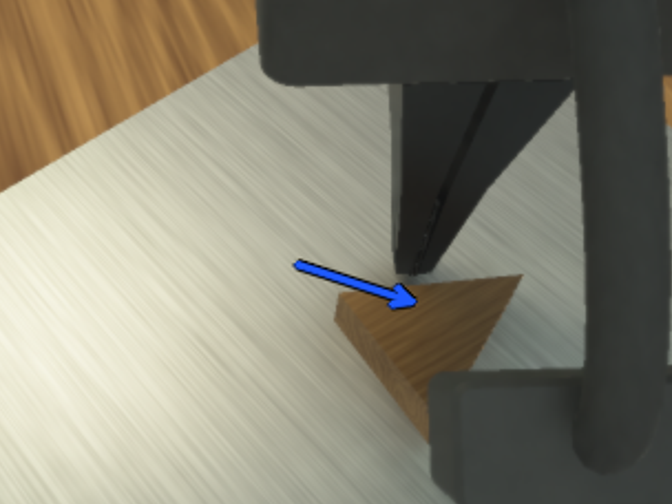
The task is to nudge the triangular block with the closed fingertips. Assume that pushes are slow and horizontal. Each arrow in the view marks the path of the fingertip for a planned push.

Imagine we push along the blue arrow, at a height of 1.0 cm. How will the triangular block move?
It slides along with almost no turn.
